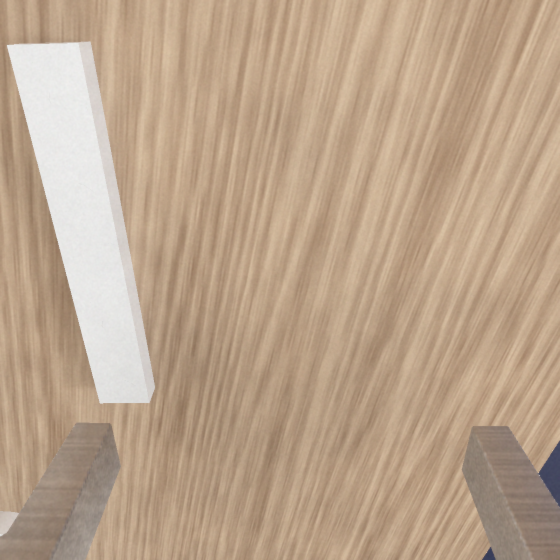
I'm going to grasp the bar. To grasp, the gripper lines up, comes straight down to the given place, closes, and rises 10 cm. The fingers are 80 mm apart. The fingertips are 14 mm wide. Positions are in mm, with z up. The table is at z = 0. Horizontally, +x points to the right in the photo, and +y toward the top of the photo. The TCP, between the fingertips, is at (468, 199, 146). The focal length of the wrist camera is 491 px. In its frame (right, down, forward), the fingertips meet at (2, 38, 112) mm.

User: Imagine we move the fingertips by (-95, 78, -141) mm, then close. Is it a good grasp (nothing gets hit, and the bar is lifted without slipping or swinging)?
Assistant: Yes

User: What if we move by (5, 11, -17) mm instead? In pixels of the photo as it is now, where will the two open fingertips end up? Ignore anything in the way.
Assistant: (150, 359) and (472, 361)
